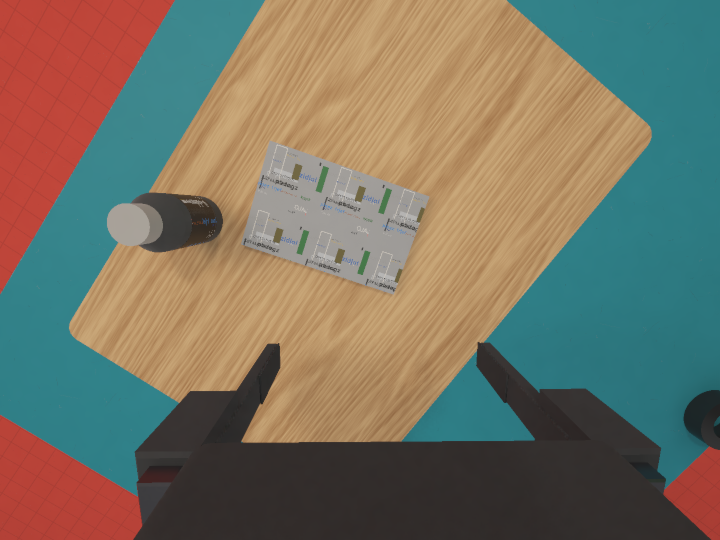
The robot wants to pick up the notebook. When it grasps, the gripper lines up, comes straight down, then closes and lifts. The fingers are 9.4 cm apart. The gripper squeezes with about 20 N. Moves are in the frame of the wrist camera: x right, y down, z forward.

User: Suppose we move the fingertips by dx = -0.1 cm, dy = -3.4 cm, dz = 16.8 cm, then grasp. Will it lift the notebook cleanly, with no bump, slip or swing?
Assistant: No

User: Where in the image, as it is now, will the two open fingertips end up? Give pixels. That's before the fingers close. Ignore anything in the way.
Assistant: (320, 277) and (417, 276)

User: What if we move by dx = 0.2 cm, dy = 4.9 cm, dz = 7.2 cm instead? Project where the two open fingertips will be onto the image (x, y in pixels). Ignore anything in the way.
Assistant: (307, 400) and (444, 399)

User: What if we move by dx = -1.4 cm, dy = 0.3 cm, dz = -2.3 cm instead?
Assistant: (231, 376) and (460, 375)
